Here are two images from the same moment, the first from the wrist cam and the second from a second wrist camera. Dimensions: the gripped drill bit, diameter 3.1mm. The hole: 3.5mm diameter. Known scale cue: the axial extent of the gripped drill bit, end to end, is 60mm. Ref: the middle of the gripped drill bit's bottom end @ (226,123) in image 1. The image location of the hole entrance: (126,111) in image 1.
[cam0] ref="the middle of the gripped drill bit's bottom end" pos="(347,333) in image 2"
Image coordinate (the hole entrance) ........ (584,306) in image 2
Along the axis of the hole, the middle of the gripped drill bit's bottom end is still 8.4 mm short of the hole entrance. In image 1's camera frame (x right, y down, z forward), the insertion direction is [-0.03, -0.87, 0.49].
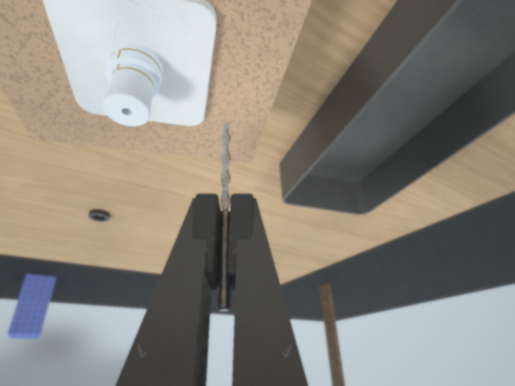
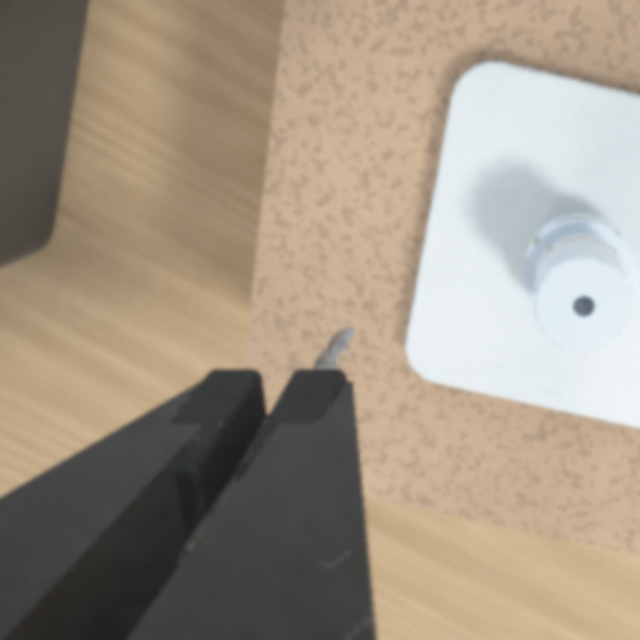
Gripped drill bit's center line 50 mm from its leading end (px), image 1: (224,271)
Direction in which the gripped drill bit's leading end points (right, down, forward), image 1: [-0.03, -0.87, 0.49]
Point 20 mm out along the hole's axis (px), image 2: (589,350)
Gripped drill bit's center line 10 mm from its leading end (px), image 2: (331,357)
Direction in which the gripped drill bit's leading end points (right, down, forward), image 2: [0.03, -0.37, 0.93]
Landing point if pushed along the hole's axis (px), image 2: (358,316)
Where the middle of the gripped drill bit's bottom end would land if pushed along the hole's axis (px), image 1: (226,105)
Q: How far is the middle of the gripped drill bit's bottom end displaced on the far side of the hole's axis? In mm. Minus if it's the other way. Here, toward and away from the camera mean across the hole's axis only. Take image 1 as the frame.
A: -12
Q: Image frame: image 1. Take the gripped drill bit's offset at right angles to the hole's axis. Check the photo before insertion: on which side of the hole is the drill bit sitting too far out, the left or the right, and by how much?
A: The right, 33 mm
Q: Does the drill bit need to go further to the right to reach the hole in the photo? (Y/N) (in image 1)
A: N
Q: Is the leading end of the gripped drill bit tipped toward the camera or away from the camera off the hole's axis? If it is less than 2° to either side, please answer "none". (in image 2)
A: none
